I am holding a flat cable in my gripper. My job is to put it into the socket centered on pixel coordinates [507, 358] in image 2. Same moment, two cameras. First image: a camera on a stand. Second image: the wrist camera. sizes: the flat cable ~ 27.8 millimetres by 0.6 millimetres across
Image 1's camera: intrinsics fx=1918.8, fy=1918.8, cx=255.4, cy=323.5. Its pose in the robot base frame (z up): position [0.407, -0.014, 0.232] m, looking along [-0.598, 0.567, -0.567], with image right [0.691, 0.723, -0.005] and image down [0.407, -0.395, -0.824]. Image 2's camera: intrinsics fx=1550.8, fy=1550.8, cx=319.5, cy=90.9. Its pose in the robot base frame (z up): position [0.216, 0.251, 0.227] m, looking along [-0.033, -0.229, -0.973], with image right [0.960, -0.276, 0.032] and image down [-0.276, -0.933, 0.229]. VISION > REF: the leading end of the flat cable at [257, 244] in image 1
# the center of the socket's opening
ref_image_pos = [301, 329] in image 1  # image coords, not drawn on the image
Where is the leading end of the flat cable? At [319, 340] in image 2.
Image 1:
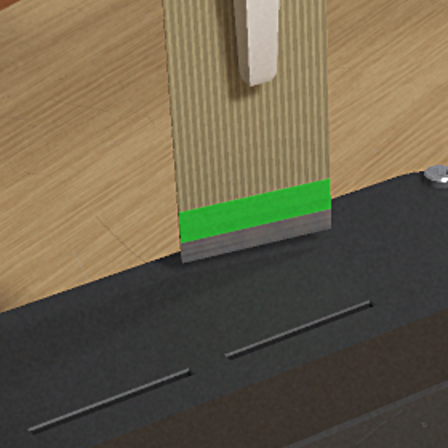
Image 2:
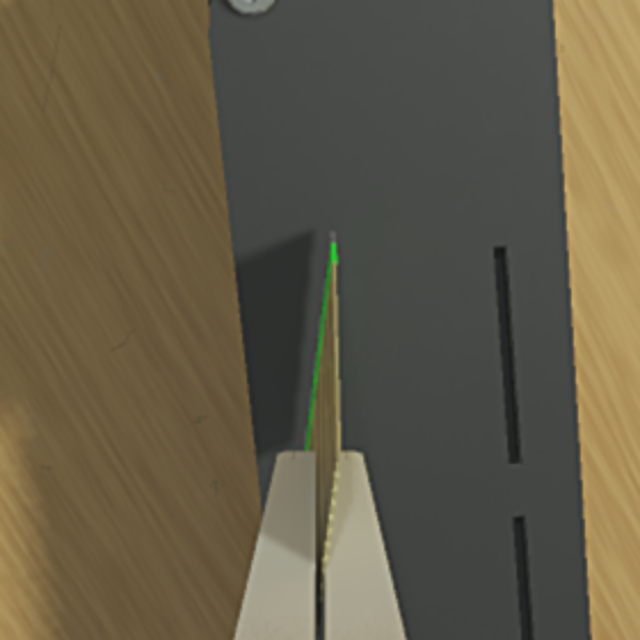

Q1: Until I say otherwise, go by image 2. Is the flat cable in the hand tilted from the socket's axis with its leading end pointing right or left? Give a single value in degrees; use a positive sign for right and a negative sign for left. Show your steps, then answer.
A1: Leading end at [319, 340]
50 mm back along its center line: [319, 571]
If it were straight, that would be at [337, 559]
The difference has a component of 20.8 px left
At about 11.34 px/mm, that's 20.8 / 11.34 = 1.8 mm
Its rear end leans asin(1.8 / 50) = 2° that way, so its leading end points right
=> +2

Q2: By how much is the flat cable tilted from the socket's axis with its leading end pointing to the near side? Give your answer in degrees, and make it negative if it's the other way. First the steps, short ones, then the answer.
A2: If it were straight, the flat cable would be seen about 22° from end-on
It's seen about 24° from end-on
Its rear end leans 24 - 22 = 2° to the far side, so its leading end points to the near side
=> +2

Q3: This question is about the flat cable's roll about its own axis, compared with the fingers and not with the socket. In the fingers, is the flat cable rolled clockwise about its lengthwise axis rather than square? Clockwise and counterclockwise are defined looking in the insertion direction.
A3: Yes

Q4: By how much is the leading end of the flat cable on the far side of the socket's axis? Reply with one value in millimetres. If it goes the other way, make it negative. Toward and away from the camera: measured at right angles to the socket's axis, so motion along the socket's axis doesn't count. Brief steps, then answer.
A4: Image 2: leading end at [319, 340], socket at [507, 358]
Image 1: leading end at [257, 244], socket at [301, 329]
Let g be the gap along the axis, d the offset away from image 2's camera, and s the offset to the right in image 2
s ≈ -21.5 mm
In image 2 it looks -9.5 mm out along the axis: 0.42 g + 0.9 d + 0.12 s = -9.5
In image 1 it looks 14.7 mm out along the axis: 0.82 g - 0.38 d - 0.42 s = 14.7
Solving: g = 2.8 mm, d = -9.0 mm
=> -9.0

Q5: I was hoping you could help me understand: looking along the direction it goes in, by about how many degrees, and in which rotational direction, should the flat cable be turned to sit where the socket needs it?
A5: 12° counterclockwise
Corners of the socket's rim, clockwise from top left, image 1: [226, 355], [369, 301], [374, 304], [231, 359]
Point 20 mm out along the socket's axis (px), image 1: [302, 226]
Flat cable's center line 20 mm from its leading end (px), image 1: [252, 142]
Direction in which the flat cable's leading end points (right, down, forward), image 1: [0.04, 0.83, 0.55]
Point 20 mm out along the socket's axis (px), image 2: [534, 430]
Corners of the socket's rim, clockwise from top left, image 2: [493, 248], [504, 247], [519, 464], [509, 465]
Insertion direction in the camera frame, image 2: [-0.03, -0.23, 0.97]
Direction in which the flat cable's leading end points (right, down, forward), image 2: [0.00, -0.25, 0.97]
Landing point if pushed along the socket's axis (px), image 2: [318, 331]
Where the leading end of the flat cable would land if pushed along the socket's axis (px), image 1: [257, 257]

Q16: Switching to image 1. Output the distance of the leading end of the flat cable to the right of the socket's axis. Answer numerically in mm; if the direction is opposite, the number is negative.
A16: -7.6

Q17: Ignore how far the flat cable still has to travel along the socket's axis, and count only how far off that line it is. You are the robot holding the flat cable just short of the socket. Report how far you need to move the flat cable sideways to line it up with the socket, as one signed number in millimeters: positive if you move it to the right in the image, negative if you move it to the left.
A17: +7.6 mm
